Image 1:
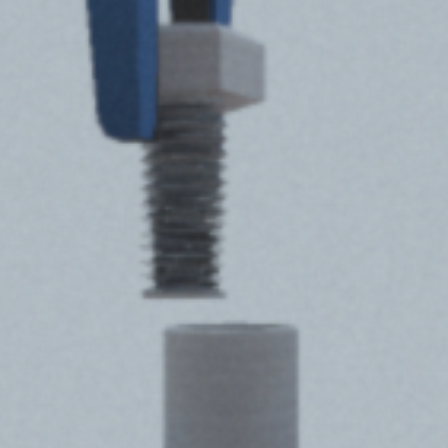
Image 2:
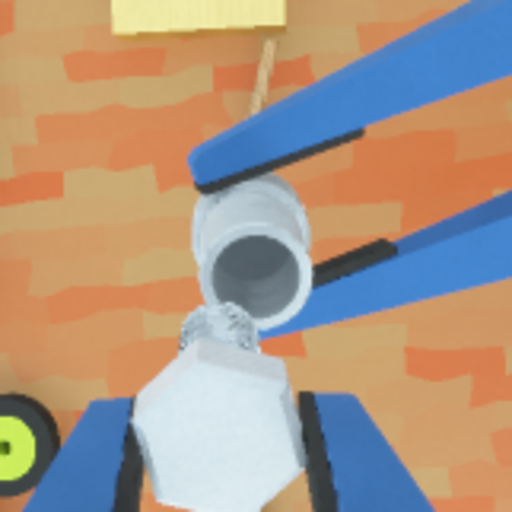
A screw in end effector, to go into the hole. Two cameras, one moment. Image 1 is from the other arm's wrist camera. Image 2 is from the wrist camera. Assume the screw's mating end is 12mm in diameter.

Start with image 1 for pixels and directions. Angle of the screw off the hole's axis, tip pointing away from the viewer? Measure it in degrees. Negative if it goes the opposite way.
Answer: 0

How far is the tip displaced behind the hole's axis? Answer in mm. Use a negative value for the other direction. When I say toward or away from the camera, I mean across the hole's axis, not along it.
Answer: 8

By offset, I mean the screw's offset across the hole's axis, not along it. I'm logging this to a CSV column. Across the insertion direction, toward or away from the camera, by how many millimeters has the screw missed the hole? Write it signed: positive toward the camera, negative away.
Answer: -8

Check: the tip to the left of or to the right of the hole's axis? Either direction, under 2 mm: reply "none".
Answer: Left

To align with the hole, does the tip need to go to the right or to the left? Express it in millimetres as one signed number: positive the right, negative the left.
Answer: 6
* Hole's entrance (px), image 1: (230, 326)
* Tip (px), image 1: (184, 298)
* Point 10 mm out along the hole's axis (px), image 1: (230, 246)
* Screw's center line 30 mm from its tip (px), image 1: (183, 72)
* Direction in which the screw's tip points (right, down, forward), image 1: [0.00, 1.00, 0.00]
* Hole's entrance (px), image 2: (256, 277)
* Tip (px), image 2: (219, 337)
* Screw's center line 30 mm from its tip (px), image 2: (220, 430)
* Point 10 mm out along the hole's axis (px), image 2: (258, 300)
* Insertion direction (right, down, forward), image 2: [-0.01, -0.25, 0.97]
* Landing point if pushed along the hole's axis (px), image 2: (219, 328)
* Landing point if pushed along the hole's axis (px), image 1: (184, 323)

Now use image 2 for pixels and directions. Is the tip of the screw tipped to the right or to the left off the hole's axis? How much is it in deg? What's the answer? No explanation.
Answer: 0 deg
